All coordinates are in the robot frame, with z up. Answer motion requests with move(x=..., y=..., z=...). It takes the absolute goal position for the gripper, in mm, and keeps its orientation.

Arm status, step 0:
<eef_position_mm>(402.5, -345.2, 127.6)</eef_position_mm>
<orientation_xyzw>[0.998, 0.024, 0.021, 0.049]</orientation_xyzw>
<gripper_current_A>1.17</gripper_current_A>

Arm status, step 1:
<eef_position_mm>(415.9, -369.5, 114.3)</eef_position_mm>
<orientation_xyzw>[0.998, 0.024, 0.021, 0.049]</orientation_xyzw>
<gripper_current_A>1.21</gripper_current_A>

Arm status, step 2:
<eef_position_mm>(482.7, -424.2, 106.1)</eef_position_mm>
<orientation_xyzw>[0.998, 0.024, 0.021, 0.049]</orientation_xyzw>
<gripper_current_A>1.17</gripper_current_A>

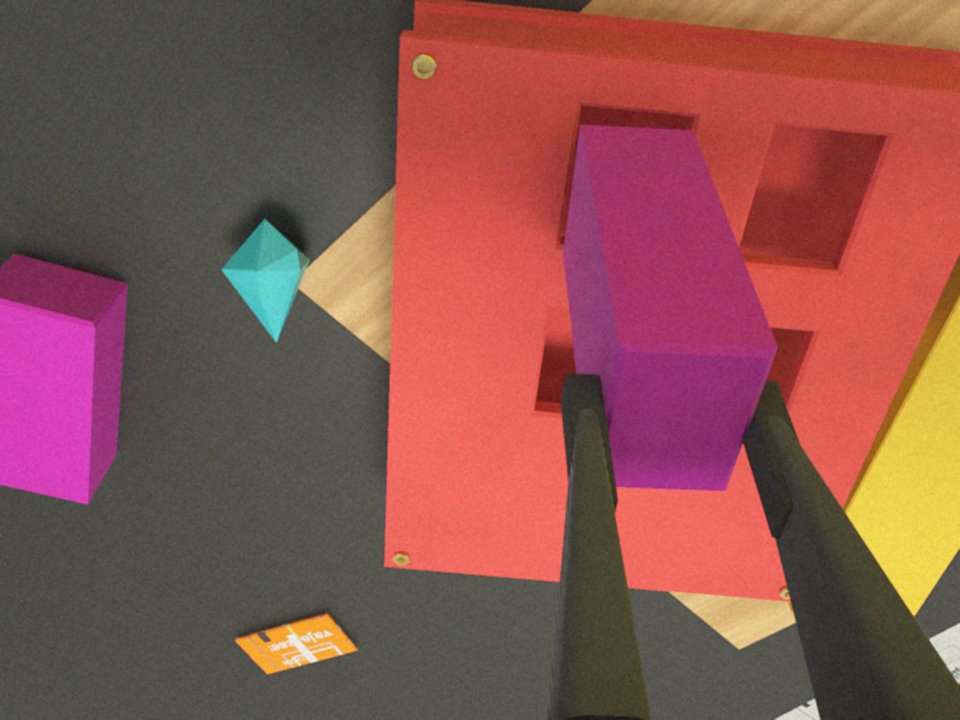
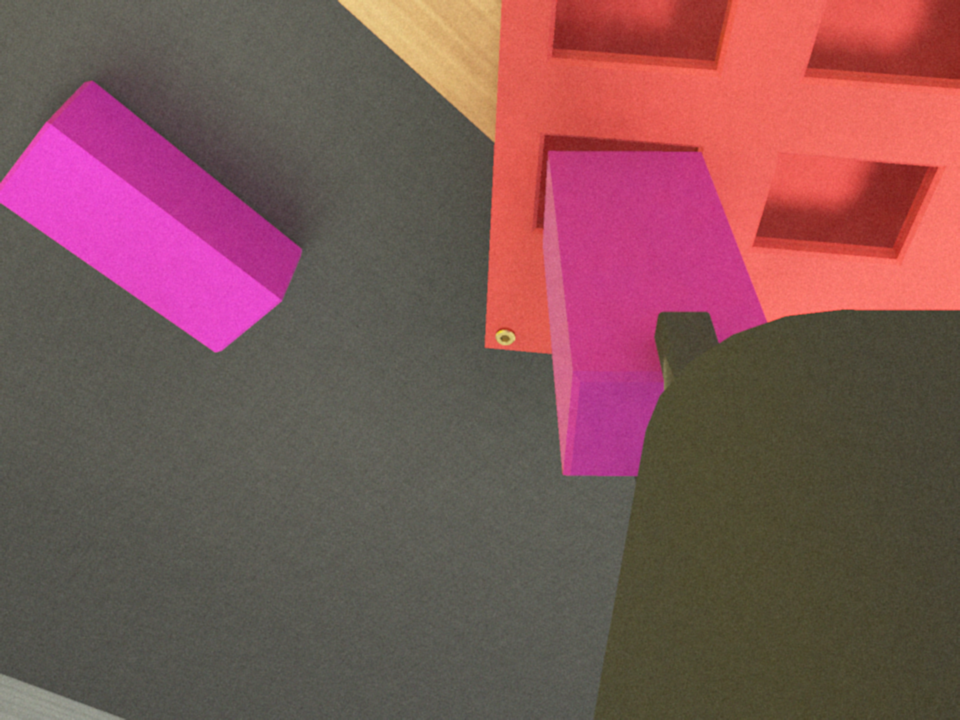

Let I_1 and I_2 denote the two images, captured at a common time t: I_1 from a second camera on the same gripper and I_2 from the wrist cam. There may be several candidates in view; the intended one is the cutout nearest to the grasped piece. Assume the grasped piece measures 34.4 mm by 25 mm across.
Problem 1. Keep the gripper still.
move(x=482.7, y=-424.2, z=106.1)
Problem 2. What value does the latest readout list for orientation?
[0.998, 0.024, 0.021, 0.049]
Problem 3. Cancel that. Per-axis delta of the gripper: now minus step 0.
(80.2, -79.0, -21.5)
